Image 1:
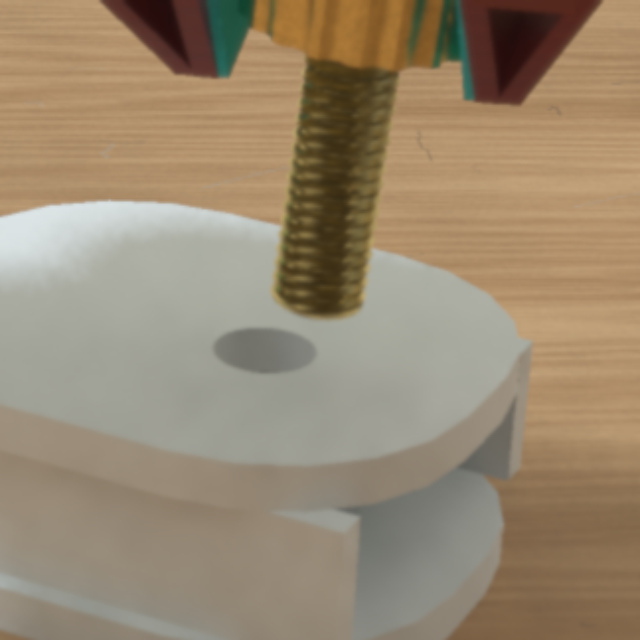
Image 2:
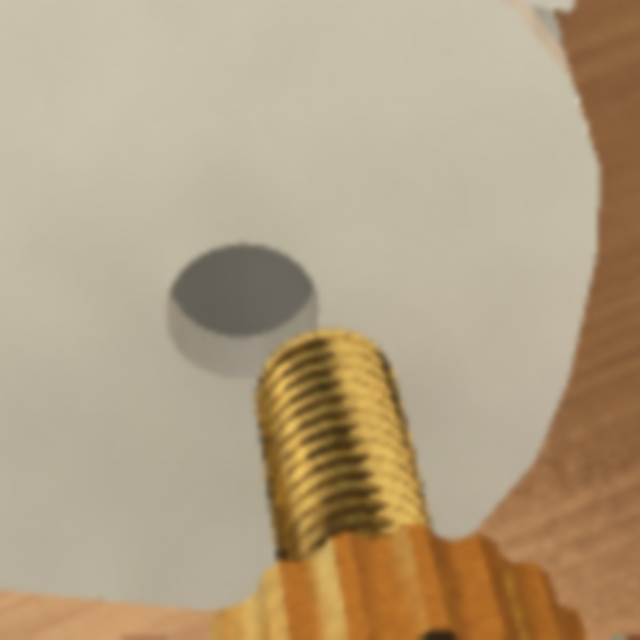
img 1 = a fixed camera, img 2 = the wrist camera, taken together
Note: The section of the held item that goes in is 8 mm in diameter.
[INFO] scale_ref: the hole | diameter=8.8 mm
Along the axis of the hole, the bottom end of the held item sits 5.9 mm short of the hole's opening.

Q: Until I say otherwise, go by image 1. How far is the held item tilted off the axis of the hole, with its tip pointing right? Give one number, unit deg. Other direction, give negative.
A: -5
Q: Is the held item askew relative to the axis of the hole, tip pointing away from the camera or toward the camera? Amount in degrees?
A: 1° away
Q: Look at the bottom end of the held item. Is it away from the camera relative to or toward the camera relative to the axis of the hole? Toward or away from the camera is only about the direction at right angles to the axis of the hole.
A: toward
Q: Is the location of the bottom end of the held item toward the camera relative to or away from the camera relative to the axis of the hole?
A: toward
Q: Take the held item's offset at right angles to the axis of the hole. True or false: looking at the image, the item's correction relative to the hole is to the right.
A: False
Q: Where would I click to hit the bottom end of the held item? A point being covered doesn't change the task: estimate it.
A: [316, 300]
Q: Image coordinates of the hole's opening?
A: [264, 350]
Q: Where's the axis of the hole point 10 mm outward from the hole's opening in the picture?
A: [270, 241]
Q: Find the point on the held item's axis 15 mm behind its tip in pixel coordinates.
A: [342, 133]
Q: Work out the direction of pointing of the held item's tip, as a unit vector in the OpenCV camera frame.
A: [-0.15, 0.84, 0.52]
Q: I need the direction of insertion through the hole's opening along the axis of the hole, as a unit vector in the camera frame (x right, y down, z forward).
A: [-0.07, 0.86, 0.51]
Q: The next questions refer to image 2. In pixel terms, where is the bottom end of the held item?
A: [324, 387]
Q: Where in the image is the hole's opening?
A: [242, 311]
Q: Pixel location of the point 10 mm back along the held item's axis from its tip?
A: [347, 502]
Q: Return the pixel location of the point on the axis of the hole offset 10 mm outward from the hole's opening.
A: [241, 418]
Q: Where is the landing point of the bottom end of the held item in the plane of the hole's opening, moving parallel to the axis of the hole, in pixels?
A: [321, 325]
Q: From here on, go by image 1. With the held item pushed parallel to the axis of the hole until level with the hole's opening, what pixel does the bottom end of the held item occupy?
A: [313, 364]
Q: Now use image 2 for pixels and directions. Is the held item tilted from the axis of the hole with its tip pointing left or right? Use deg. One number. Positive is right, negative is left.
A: -5
